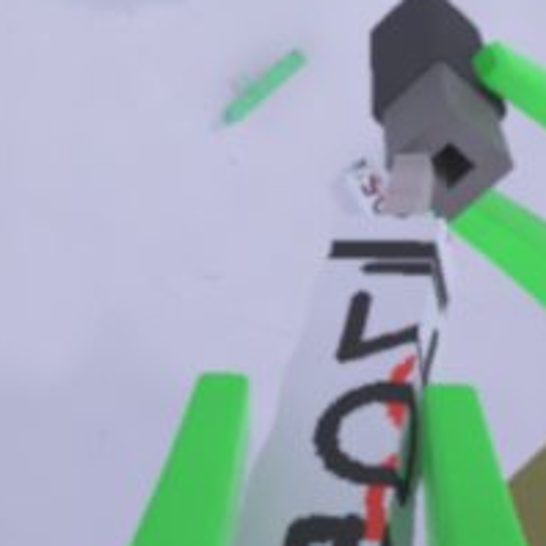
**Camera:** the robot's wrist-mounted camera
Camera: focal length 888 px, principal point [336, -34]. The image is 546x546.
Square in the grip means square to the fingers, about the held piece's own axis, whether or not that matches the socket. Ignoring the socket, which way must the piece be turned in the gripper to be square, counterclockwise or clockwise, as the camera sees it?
It must be turned clockwise in the gripper.
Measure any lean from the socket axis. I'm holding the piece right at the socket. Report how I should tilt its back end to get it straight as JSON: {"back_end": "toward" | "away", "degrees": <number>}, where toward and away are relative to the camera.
{"back_end": "toward", "degrees": 8.9}
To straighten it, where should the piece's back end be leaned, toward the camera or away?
It should be leaned toward the camera.
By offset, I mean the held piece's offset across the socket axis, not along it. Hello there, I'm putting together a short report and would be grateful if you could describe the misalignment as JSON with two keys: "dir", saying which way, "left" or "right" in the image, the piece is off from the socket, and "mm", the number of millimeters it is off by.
{"dir": "left", "mm": 3.9}
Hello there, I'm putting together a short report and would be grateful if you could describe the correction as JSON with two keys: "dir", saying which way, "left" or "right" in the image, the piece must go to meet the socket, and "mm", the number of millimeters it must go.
{"dir": "right", "mm": 3.9}
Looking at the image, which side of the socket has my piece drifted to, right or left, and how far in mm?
Left, 3.9 mm
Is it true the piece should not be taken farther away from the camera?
No
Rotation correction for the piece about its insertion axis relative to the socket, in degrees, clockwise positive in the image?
-35.3
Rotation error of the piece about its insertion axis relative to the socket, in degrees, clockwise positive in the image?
+35.3
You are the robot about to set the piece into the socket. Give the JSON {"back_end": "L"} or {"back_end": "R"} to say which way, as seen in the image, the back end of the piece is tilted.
{"back_end": "L"}
